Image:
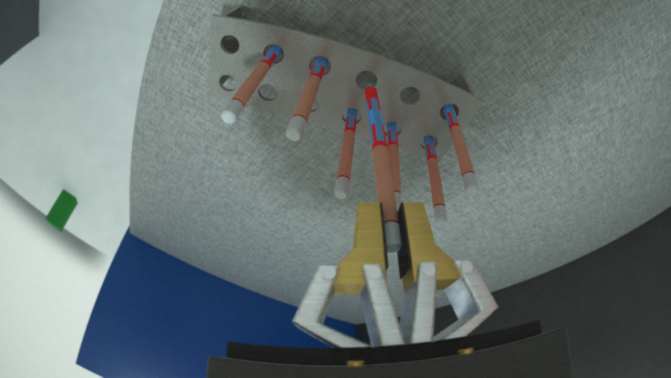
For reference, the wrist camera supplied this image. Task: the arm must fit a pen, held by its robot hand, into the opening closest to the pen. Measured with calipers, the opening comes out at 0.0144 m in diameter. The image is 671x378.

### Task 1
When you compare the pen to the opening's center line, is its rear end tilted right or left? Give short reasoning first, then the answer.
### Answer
Leading end at [369, 81]
50 mm back along its center line: [377, 134]
If it were straight, that would be at [366, 127]
The difference has a component of 11.7 px right
At about 1.93 px/mm, that's 11.7 / 1.93 = 6.1 mm
Its rear end leans asin(6.1 / 50) = 7° that way, so its leading end points left
Answer: right
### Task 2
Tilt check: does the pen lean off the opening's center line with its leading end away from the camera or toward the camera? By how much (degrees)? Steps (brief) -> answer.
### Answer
If it were straight, the pen would be seen about 28° from end-on
It's seen about 34° from end-on
Its rear end leans 34 - 28 = 6° away from the camera, so its leading end points toward the camera
Answer: toward, 6°
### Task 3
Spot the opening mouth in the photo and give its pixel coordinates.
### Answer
[366, 80]
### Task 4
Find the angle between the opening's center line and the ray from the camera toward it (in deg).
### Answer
28°
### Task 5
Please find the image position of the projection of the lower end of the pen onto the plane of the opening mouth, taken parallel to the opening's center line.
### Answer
[369, 80]
